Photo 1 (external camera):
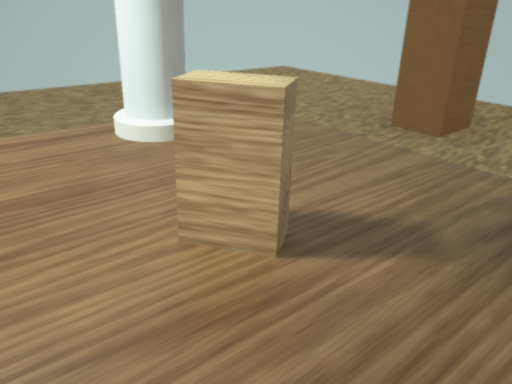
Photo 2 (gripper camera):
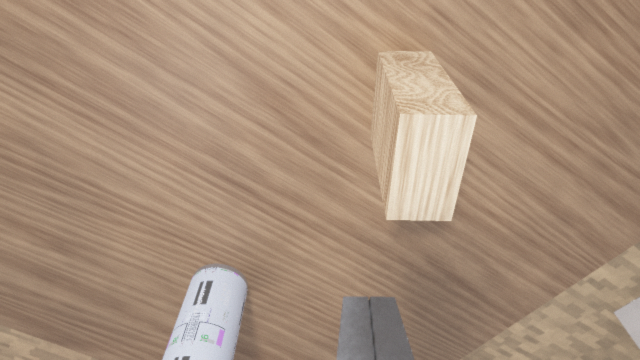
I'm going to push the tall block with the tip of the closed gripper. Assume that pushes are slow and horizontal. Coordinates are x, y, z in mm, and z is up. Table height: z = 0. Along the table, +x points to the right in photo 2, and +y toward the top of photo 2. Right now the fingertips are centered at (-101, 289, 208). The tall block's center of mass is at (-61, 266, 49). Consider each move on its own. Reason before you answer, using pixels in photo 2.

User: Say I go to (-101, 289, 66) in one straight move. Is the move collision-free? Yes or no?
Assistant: Path of the gripper's tip: (366, 329) to (345, 101)
Height above the table: 208 mm to 66 mm
Nothing is in the way.
Answer: Yes

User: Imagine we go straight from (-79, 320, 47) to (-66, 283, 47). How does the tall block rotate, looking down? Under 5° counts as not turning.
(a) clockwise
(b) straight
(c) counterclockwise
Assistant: Center of mass: (410, 127)
Path: (388, 33) to (404, 99)
The line of the push goes through the center of mass.
That leaves almost no lever to turn it.
Answer: b
